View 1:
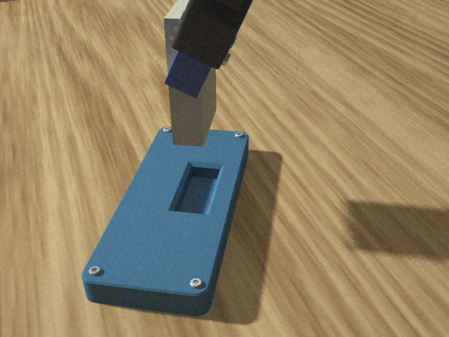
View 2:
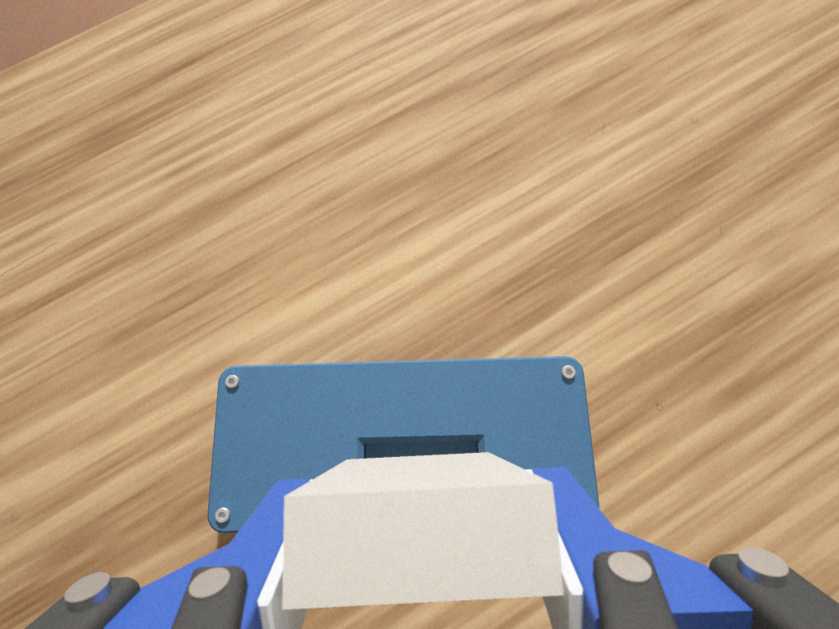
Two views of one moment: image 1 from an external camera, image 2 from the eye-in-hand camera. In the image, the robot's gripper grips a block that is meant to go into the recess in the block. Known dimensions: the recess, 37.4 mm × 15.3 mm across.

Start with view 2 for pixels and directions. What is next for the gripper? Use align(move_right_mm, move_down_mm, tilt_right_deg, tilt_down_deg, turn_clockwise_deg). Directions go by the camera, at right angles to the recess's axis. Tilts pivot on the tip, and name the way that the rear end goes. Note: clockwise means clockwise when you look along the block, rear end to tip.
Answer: align(0.0, -0.6, -1, 0, 1)
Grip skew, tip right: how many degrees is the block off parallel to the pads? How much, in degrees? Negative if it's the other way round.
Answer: -2
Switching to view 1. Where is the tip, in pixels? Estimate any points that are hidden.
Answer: (195, 125)
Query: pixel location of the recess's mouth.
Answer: (198, 186)
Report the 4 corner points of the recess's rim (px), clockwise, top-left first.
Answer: (191, 163), (220, 165), (205, 211), (173, 208)
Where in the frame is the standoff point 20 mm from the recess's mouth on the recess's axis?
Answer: (196, 151)
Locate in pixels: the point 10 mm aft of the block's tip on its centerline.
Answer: (195, 105)
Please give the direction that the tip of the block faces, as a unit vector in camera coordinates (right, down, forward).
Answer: [0.02, 0.83, 0.55]
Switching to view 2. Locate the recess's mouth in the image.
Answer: (421, 467)
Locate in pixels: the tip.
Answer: (419, 483)
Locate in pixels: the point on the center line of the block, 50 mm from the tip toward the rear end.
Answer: (420, 535)
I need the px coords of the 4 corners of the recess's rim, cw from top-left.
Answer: (362, 443), (478, 440), (481, 491), (362, 494)
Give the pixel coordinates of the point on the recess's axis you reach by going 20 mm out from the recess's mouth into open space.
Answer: (420, 474)
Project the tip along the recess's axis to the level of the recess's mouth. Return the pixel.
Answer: (421, 469)
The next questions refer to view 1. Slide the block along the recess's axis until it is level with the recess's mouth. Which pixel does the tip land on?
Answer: (199, 186)
